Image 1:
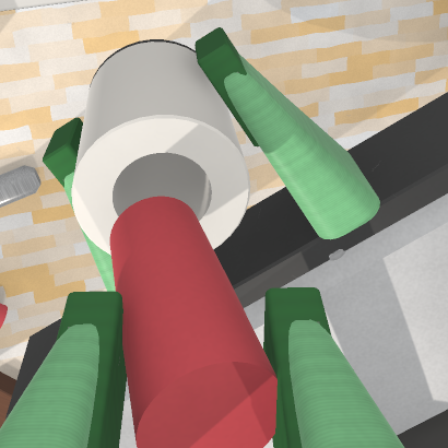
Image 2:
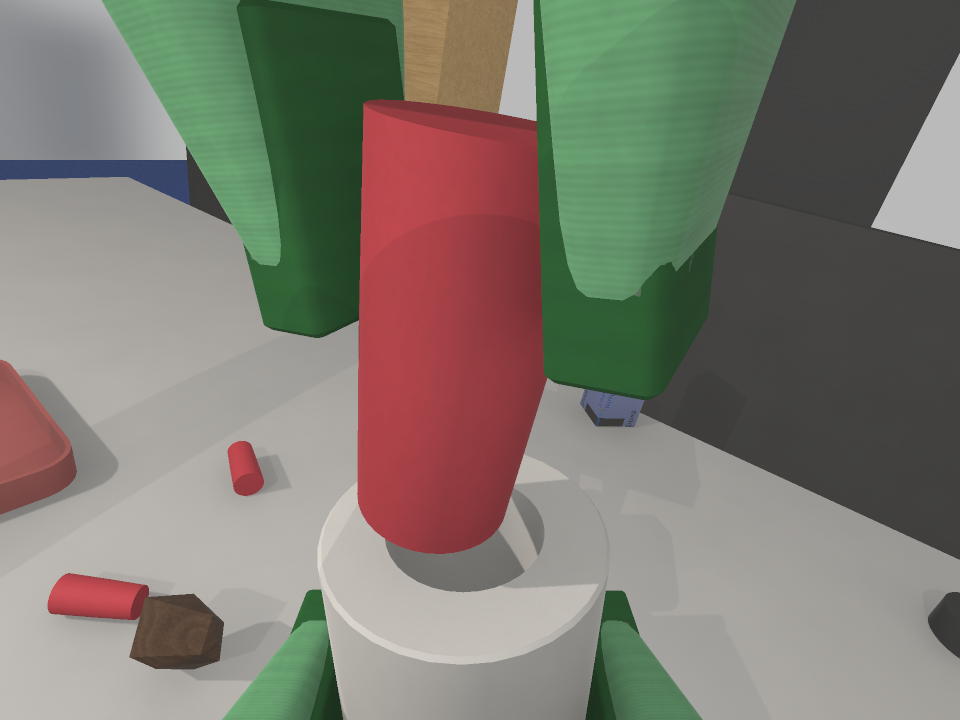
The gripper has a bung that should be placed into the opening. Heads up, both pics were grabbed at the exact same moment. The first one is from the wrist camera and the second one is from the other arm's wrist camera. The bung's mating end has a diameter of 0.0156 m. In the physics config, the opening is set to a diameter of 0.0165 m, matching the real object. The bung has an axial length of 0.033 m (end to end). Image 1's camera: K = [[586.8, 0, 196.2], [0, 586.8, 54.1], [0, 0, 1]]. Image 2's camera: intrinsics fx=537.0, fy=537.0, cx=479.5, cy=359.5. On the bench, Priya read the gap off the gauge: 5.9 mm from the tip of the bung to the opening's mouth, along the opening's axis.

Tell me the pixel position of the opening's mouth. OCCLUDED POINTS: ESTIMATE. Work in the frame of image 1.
(162, 196)
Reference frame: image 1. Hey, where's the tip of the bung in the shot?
(155, 235)
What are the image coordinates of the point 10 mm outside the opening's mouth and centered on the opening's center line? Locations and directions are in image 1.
(165, 235)
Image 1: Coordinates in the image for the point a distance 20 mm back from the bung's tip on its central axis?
(184, 331)
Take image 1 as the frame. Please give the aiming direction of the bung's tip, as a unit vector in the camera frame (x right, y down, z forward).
[-0.25, -0.32, 0.91]
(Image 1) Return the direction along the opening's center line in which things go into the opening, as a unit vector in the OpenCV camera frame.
[-0.10, -0.36, 0.93]
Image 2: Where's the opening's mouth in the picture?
(464, 526)
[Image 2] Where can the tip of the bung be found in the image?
(433, 493)
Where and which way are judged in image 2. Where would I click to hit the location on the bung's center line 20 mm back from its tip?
(463, 303)
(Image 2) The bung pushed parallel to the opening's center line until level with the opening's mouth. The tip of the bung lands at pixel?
(435, 539)
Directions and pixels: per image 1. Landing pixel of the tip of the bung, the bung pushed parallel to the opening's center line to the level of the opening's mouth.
(153, 212)
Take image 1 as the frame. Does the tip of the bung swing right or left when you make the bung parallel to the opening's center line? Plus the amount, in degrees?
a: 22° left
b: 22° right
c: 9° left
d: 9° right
d
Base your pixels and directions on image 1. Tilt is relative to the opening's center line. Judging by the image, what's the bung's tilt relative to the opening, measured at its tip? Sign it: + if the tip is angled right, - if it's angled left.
-9°
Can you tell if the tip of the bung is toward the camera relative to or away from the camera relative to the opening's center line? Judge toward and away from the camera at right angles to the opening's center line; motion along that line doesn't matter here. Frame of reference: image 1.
Away
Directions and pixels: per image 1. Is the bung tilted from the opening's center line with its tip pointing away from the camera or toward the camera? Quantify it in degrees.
1° away
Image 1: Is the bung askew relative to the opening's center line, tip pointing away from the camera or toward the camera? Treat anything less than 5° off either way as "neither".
neither
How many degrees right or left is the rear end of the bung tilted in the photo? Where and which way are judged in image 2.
8° right.
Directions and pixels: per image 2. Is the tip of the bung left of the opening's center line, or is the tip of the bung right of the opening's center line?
Left
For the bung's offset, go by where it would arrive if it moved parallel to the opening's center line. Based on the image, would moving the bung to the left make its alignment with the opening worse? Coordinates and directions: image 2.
Yes
